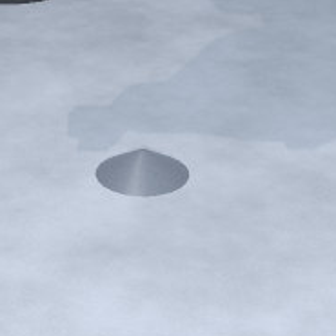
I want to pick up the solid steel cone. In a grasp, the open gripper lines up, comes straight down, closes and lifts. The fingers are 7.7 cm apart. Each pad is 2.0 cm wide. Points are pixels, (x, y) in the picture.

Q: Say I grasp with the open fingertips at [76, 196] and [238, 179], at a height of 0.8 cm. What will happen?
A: The fingers miss it, and close on air.
